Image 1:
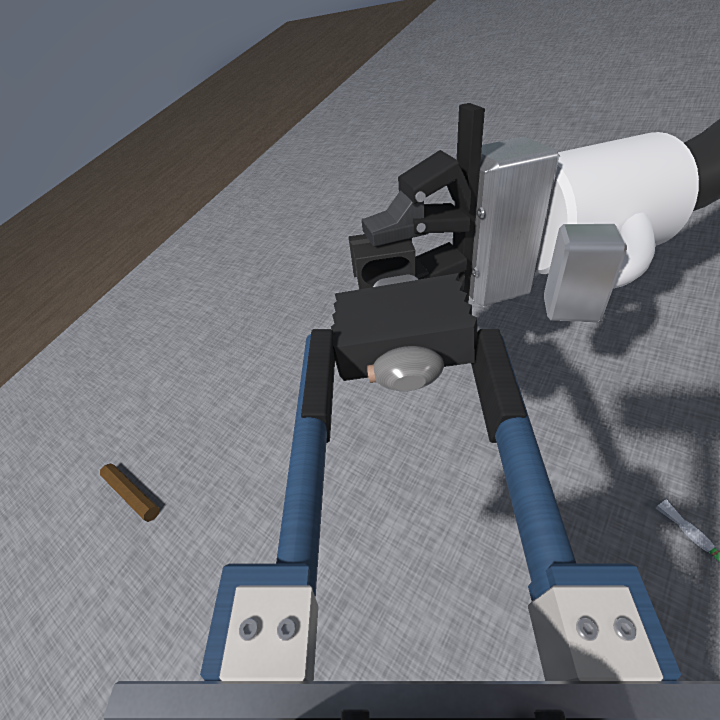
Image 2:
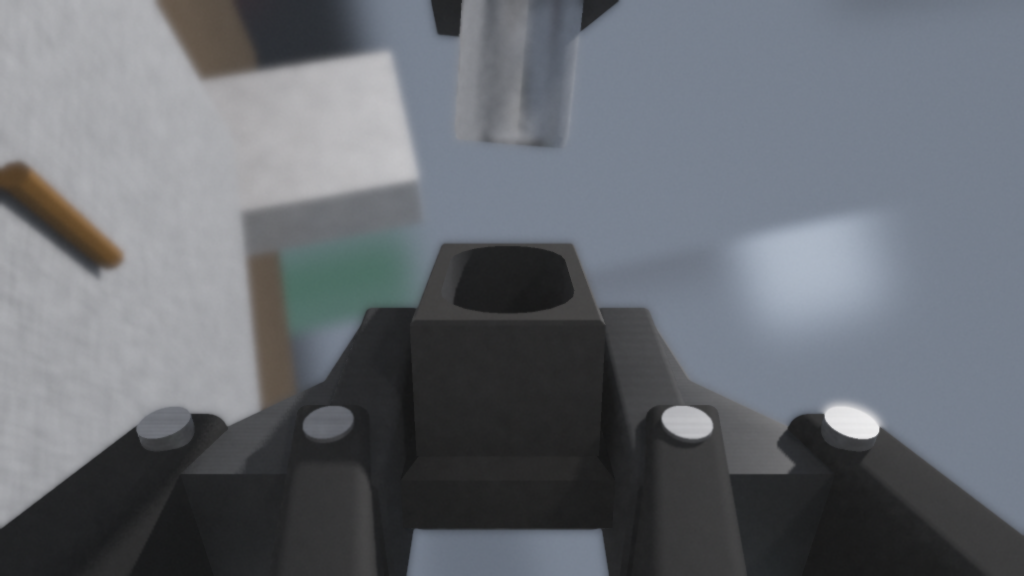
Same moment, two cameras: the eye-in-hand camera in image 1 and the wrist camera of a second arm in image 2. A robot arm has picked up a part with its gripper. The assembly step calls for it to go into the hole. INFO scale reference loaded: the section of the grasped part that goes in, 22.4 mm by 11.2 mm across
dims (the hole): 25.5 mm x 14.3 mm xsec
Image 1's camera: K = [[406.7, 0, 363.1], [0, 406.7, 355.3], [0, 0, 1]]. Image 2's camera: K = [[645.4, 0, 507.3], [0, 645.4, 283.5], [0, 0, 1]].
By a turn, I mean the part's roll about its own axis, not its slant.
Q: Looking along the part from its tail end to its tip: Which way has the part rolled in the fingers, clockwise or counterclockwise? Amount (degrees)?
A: counterclockwise, 10°

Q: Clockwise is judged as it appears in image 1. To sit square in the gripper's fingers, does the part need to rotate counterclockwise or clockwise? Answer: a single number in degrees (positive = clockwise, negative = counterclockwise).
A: 10

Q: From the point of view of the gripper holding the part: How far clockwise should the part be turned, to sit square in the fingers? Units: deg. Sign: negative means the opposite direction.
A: 10

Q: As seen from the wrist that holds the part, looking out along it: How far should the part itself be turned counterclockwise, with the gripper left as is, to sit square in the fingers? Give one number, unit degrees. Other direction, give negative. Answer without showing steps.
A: -10
